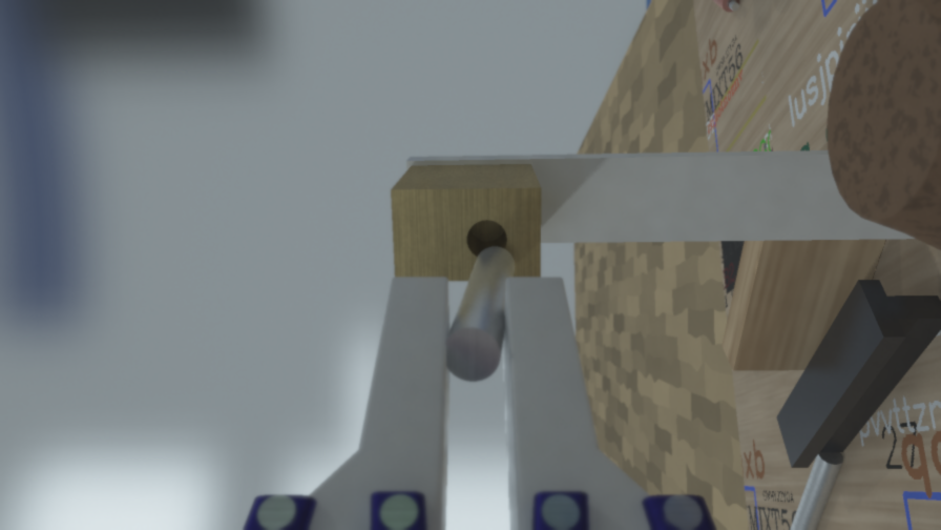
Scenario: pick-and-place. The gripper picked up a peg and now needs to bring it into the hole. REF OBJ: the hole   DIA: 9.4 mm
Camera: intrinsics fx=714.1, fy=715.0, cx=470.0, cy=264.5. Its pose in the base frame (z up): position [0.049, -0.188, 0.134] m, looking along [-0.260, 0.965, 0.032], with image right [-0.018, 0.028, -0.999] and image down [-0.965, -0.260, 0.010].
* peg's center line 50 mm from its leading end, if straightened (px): (496, 346)
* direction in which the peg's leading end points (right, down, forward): [0.10, -0.25, 0.96]
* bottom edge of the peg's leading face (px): (495, 284)
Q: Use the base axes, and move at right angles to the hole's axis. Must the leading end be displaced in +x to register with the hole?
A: yes
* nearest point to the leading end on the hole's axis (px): (486, 243)
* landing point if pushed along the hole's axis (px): (495, 262)
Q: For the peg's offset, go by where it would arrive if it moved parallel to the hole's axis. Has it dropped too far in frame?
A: Yes
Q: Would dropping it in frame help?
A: No
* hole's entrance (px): (486, 239)
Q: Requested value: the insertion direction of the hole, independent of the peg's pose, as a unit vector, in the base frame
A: [0.00, 1.00, 0.00]
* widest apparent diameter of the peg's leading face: 39 px
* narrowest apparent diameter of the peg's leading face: 38 px
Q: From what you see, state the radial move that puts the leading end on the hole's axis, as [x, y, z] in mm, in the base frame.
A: [5.3, 0.0, 1.8]
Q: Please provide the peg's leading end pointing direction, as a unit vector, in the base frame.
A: [-0.01, 1.00, -0.07]
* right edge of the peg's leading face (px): (514, 266)
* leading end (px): (495, 265)
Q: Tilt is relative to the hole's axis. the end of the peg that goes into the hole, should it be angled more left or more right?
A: left
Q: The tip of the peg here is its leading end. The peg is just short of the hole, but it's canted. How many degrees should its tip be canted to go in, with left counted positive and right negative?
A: +4.1°
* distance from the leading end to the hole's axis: 6 mm
